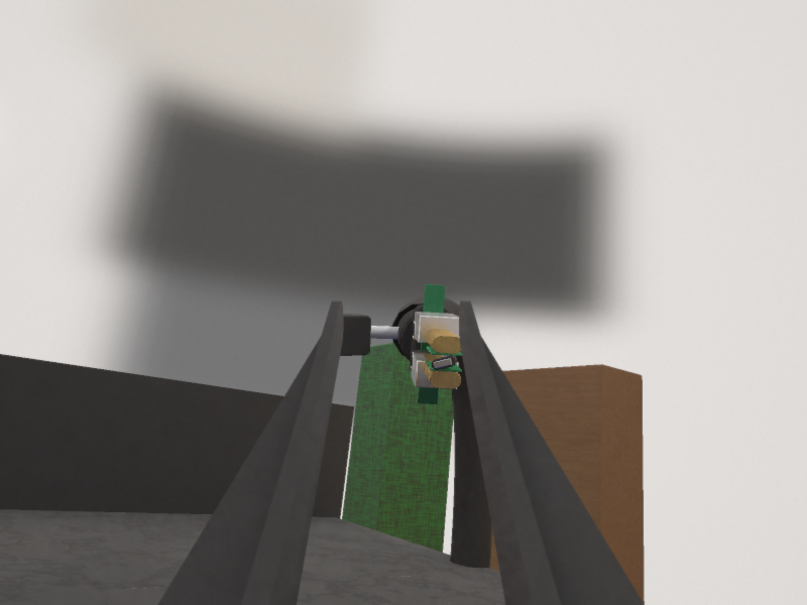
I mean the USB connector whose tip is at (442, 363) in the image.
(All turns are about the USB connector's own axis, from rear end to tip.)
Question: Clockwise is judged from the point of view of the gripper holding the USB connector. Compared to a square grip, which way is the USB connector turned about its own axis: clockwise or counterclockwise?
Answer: Clockwise

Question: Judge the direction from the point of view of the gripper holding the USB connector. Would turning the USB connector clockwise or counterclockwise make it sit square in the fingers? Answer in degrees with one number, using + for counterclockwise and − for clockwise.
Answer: 17.7

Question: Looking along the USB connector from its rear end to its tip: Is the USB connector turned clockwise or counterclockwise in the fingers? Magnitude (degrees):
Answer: 17.7 degrees clockwise

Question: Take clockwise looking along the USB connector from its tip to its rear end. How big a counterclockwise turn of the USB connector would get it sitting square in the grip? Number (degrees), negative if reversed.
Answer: -17.7
